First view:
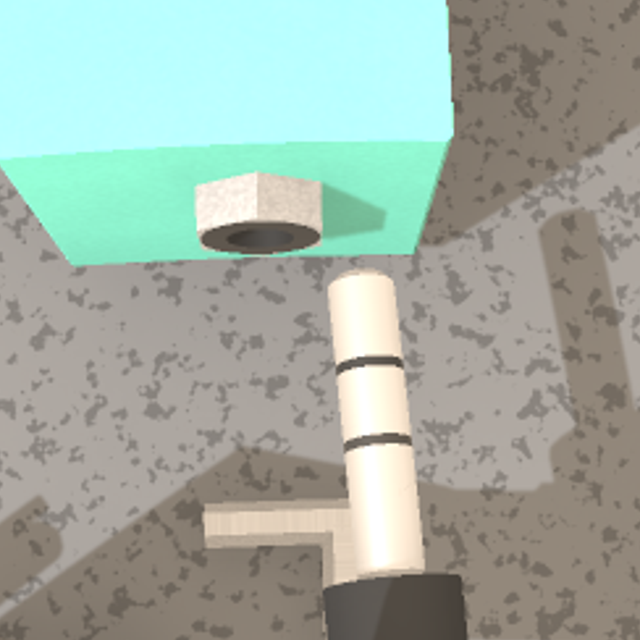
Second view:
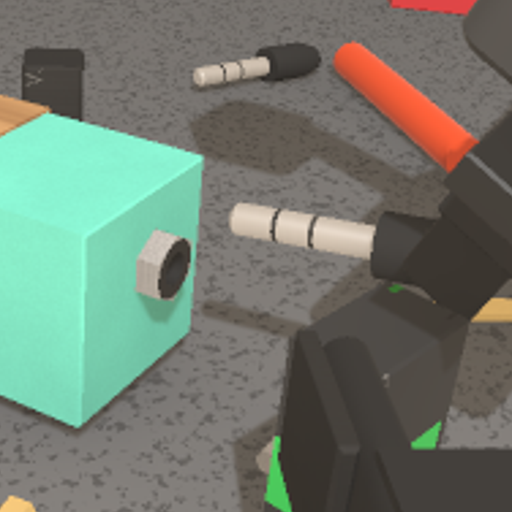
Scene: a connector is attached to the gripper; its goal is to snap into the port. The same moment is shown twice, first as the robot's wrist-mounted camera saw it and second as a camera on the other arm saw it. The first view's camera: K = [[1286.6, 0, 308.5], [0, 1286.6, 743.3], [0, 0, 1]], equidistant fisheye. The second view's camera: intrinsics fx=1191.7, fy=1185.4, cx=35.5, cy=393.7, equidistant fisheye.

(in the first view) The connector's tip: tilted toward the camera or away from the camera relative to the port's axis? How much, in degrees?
Away, 6°

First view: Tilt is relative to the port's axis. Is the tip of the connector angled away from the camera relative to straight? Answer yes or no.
yes

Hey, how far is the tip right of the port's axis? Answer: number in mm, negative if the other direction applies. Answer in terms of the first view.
9.8

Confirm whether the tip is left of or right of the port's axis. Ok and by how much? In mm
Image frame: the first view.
Right, 9.8 mm

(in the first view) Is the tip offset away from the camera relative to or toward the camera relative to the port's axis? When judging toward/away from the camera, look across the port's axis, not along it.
Toward

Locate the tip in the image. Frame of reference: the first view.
[359, 276]

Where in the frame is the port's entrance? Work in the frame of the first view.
[260, 238]

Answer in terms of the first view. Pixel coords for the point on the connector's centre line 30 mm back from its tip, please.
[392, 584]

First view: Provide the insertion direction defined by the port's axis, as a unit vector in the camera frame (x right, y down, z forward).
[-0.02, -0.99, -0.11]

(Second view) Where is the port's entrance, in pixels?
[174, 269]

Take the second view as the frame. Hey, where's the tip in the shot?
[233, 217]

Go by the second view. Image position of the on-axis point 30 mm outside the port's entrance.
[314, 317]

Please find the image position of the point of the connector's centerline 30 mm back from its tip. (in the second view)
[381, 244]

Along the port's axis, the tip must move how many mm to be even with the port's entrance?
6.9 mm

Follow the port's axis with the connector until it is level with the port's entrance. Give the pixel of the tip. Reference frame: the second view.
[202, 207]

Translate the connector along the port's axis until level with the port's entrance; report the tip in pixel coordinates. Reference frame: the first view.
[357, 209]

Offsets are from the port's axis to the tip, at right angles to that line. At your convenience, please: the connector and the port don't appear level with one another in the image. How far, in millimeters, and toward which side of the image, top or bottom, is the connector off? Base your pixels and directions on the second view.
Toward the top, 13.2 mm
